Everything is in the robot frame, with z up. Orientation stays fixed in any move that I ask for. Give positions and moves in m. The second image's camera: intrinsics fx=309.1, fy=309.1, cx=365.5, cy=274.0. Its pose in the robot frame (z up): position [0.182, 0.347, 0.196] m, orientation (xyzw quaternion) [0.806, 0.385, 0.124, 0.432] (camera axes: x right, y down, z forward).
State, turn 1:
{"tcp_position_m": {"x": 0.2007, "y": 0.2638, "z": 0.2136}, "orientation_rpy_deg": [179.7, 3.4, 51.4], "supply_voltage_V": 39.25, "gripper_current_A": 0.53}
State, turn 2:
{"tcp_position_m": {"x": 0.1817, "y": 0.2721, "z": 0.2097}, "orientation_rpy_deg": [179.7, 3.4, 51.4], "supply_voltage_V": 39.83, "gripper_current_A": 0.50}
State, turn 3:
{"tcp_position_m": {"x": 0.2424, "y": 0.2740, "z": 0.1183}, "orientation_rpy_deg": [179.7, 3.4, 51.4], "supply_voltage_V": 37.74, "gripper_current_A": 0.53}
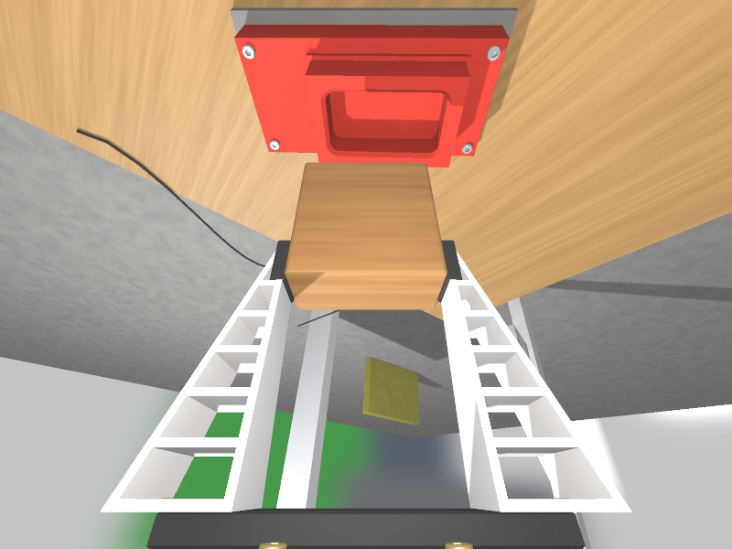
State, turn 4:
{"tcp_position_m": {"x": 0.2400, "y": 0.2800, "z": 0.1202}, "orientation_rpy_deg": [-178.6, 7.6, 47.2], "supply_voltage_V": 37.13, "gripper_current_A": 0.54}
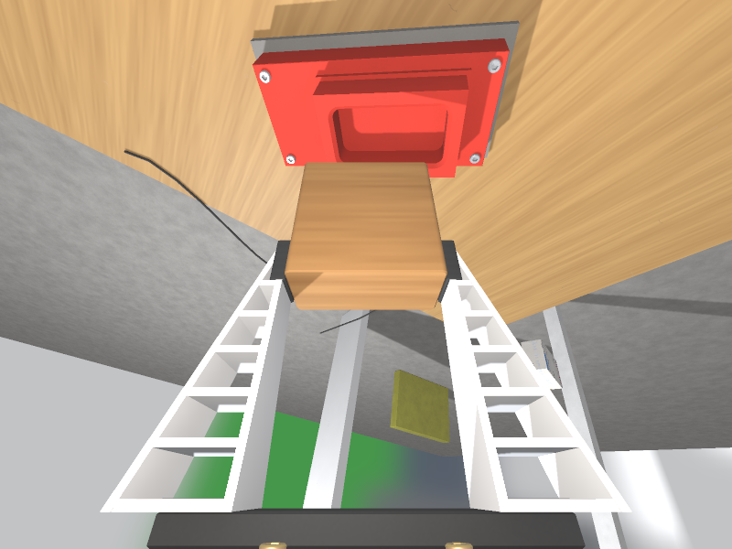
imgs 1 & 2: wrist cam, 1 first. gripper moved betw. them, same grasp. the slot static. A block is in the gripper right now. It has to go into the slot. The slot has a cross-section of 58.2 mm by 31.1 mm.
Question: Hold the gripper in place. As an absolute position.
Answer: {"x": 0.2400, "y": 0.2800, "z": 0.1202}
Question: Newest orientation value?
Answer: [-178.6, 7.6, 47.2]
